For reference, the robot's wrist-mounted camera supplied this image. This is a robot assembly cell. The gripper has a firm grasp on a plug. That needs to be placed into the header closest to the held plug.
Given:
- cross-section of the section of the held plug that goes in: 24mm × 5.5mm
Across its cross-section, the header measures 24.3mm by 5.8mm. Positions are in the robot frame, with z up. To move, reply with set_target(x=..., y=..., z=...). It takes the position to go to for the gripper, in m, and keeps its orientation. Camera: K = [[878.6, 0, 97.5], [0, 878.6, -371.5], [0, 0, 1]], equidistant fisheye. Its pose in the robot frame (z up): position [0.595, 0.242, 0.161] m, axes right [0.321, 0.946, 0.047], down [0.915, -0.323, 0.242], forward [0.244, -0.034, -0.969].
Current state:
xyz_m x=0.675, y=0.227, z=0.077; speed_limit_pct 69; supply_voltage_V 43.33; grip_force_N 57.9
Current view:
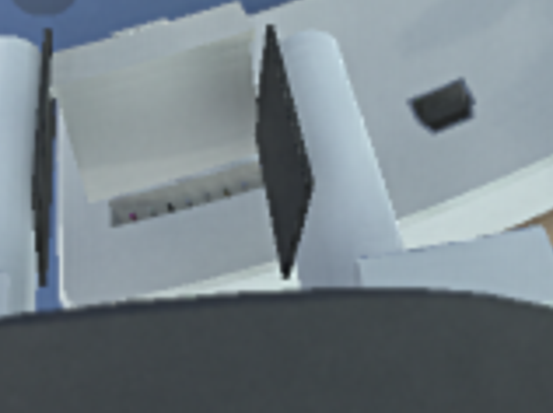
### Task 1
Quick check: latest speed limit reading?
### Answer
69%
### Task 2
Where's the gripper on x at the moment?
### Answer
0.675 m
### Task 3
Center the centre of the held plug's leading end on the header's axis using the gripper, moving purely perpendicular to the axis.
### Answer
set_target(x=0.675, y=0.225, z=0.069)
